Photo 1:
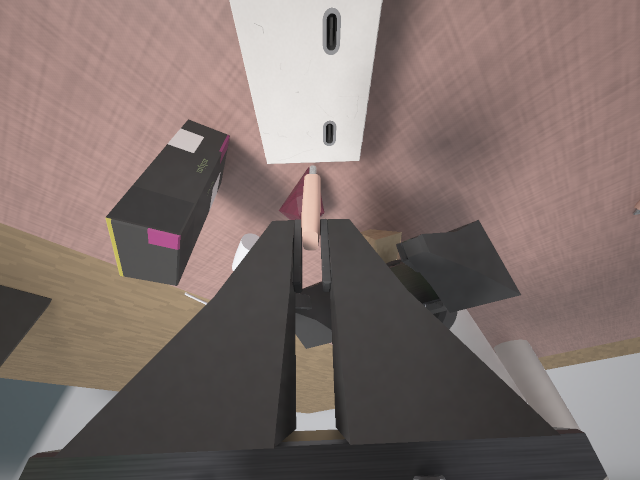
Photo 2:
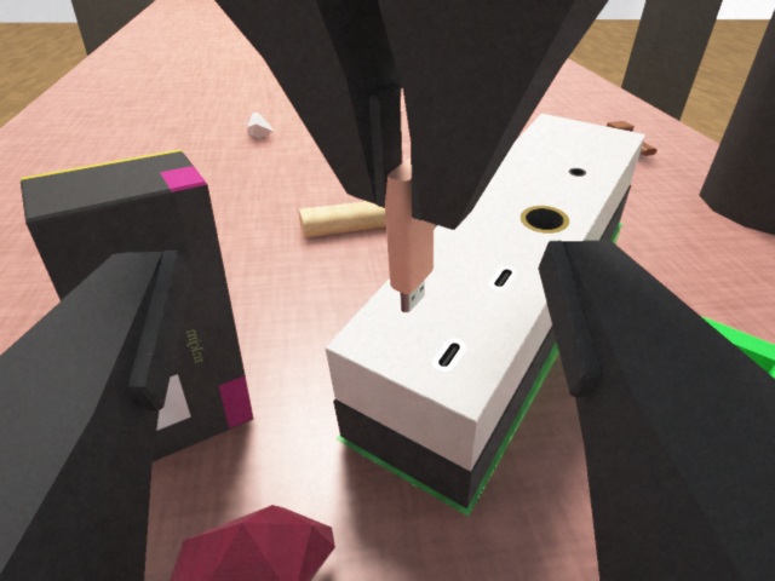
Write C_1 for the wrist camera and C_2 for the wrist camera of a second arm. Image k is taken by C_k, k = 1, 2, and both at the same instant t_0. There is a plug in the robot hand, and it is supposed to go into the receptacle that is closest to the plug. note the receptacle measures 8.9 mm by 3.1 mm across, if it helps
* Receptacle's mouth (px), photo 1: (329, 133)
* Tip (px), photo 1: (313, 174)
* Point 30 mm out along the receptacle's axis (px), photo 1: (334, 183)
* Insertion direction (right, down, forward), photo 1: [-0.03, -0.82, 0.57]
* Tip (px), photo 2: (413, 302)
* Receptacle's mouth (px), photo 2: (449, 354)
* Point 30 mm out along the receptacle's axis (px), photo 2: (454, 262)
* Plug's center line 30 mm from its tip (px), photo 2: (409, 182)
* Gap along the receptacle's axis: 18.8 mm
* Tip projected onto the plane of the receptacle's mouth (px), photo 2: (414, 356)
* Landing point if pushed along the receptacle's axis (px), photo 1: (312, 145)
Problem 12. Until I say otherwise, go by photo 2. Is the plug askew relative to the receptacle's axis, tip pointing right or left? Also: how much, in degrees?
Right, 1 degree
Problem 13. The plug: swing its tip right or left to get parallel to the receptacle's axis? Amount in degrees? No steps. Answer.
Left, 1 degree
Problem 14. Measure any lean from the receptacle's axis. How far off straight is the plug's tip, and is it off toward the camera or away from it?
4°, toward the camera
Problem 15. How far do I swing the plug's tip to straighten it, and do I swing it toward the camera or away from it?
4°, away from the camera
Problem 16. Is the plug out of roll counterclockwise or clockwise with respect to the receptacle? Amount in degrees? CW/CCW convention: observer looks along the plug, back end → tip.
Clockwise, 1 degree
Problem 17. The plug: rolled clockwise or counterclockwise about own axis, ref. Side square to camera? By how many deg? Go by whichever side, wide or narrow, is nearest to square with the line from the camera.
Clockwise, 33 degrees
